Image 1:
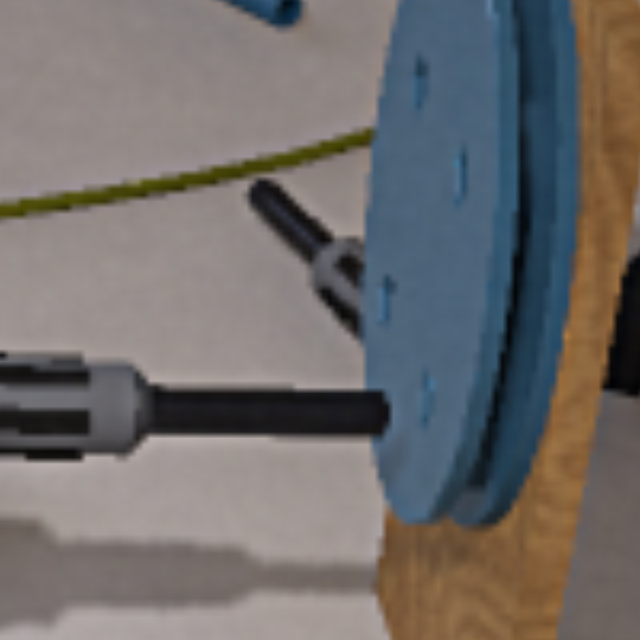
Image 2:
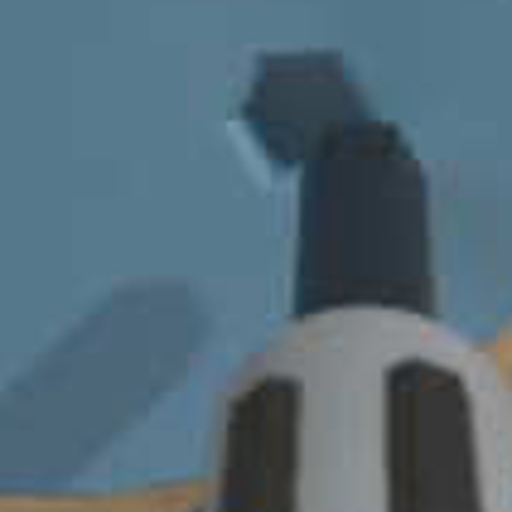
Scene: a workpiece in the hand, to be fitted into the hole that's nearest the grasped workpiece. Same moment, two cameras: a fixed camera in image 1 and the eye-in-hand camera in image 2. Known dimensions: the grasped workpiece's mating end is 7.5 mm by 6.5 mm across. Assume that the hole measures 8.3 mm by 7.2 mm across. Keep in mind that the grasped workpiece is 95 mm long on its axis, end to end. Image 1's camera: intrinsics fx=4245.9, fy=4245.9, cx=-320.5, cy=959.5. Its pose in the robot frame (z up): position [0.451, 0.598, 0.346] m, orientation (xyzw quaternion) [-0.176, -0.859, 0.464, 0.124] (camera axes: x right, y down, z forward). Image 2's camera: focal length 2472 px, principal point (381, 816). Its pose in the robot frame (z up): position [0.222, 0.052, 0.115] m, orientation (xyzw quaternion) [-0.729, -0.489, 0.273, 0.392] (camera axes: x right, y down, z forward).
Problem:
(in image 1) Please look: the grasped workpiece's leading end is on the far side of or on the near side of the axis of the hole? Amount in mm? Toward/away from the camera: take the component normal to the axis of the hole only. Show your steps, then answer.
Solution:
Image 1: tip at (384, 415), hole at (425, 400)
Image 2: tip at (363, 174), hole at (302, 124)
Let g be the gap along the axis, d the offset away from image 1's camera, and s the offset downward in image 1
s ≈ 2.5 mm
In image 1 it looks 6.0 mm out along the axis: 0.98 g + 0.21 d = 6.0
In image 2 it looks 4.1 mm across the axis (right is positive): -0.8 d + 0.6 s = 4.1
Solving: g = 6.8 mm, d = -3.2 mm
=> Near side, 3.2 mm

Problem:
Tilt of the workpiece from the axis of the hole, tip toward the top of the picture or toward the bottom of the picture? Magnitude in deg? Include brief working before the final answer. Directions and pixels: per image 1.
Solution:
Tip at (384, 415)
50 mm back along its center line: (65, 407)
If it were straight, that would be at (64, 403)
The difference has a component of 4.1 px toward the bottom of the picture
At about 6.53 px/mm, that's 4.1 / 6.53 = 0.6 mm
Its tail end leans asin(0.6 / 50) = 1° that way, so its tip points toward the top of the picture
=> Up, 1 deg

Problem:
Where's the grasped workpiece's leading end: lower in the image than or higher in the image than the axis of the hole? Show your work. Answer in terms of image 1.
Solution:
Tip at (384, 415), hole at (425, 400)
Gap along the axis ≈ 6.9 mm
Pushed straight in, it lands at (428, 416)
Its miss has a component of 16.3 px toward the bottom of the picture
Scale that way ≈ 6.49 px/mm
Offset = 16.3 / 6.49 = 2.5 mm
=> Lower

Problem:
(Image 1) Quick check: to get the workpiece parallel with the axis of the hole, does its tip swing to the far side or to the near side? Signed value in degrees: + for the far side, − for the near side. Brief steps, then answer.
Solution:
If it were straight, the workpiece would be seen about 78° from end-on
It's seen about 76° from end-on
Its tail end leans 78 - 76 = 2° to the near side, so its tip points to the far side
=> -2
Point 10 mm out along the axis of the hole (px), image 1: (361, 398)
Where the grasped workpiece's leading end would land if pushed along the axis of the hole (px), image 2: (367, 138)
